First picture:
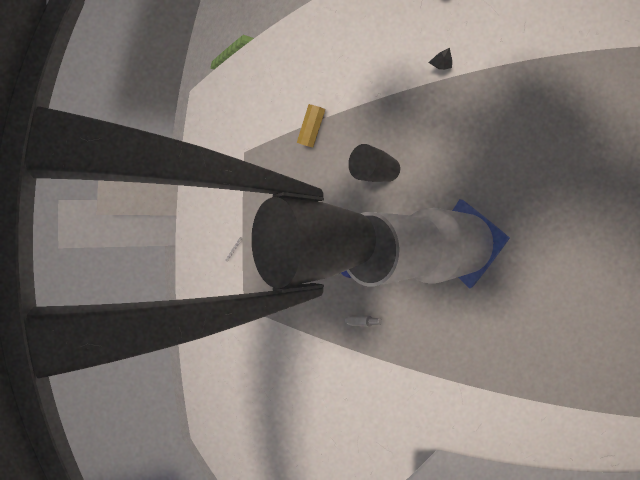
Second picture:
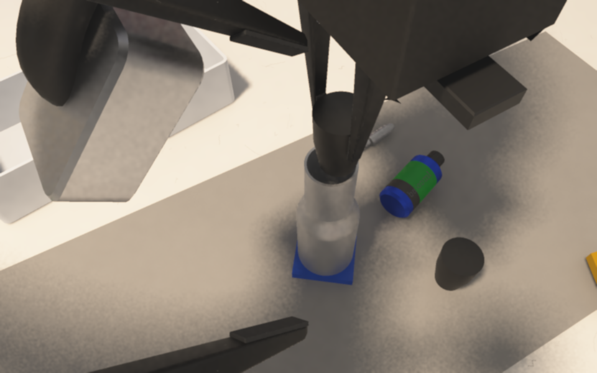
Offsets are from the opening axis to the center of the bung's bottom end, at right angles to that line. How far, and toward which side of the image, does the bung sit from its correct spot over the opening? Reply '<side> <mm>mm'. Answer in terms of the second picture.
right 3.0mm
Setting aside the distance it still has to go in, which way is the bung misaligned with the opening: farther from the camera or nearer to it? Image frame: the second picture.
Nearer
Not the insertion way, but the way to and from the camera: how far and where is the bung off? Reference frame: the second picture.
2.6 mm too close to the camera
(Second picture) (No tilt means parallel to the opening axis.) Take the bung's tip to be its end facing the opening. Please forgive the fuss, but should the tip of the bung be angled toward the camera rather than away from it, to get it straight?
No
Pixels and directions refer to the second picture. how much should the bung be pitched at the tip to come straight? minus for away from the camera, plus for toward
-2°
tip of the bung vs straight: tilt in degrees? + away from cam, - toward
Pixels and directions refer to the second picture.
-2°
